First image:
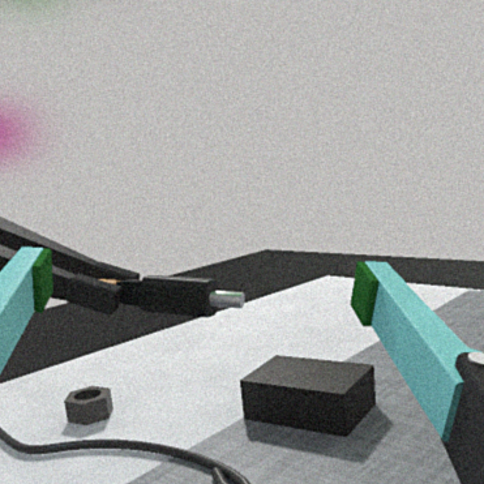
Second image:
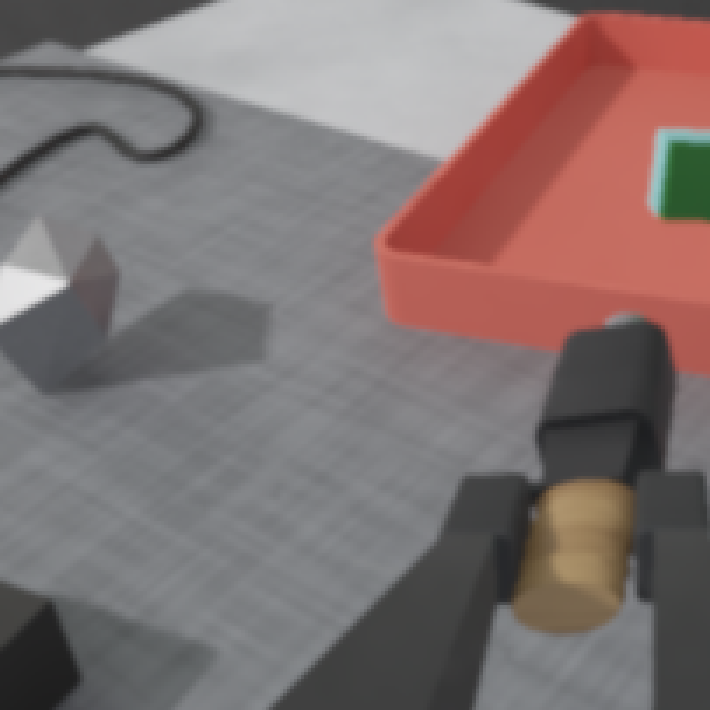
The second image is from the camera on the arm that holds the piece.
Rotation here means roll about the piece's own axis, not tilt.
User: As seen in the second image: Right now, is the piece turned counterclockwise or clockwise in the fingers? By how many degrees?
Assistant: 11 deg counterclockwise
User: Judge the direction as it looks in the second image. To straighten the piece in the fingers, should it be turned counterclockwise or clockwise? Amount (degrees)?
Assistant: 11 deg clockwise
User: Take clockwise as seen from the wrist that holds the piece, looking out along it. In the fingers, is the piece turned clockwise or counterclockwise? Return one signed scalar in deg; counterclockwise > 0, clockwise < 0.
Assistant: 11
